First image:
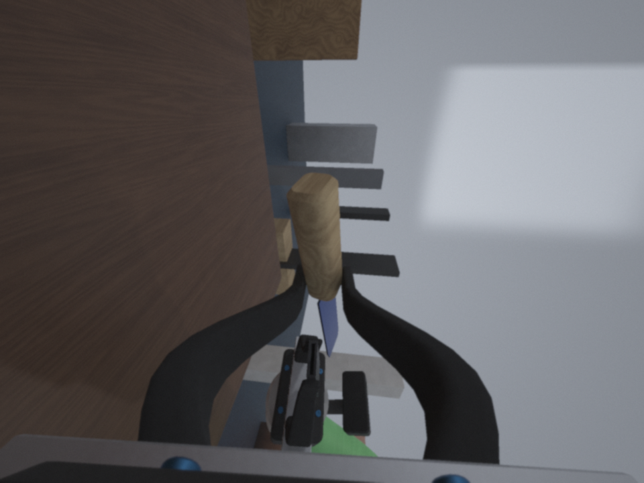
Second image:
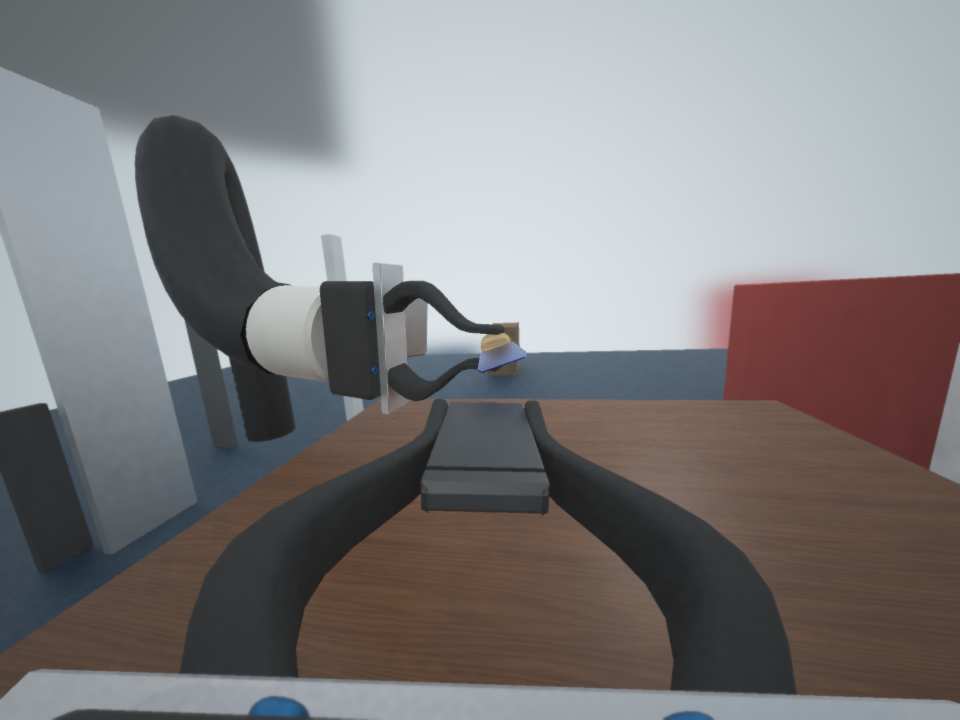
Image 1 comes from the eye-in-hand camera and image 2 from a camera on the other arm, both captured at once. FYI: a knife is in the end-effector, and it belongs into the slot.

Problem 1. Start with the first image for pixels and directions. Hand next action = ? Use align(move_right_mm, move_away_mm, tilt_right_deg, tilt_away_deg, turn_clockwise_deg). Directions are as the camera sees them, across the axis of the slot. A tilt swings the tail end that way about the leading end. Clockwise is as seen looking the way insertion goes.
align(-15.4, -4.4, 4, 0, -20)
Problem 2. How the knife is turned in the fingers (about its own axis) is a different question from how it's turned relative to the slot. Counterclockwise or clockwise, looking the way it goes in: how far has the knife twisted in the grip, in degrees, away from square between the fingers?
clockwise, 20.4 degrees
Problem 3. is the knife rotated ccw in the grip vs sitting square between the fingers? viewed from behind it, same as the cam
no
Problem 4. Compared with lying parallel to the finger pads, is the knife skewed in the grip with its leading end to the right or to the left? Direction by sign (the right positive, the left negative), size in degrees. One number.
6.5
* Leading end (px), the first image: (333, 346)
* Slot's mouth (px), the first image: (312, 357)
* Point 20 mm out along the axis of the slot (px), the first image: (310, 345)
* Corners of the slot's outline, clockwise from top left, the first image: (311, 343), (314, 343), (312, 374), (309, 374)
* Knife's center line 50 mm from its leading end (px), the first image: (328, 308)
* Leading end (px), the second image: (503, 364)
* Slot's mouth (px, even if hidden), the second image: (485, 411)
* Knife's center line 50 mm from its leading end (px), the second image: (498, 351)
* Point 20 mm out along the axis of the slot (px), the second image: (486, 394)
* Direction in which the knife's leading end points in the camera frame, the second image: [-0.02, 0.12, -0.99]
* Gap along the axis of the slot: 6.2 mm
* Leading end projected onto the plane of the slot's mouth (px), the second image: (504, 368)
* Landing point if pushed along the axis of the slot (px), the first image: (333, 349)
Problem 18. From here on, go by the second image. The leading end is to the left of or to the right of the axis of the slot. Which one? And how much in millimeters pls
Right, 7.4 mm
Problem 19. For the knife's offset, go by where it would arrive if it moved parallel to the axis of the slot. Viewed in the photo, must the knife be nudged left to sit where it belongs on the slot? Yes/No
Yes
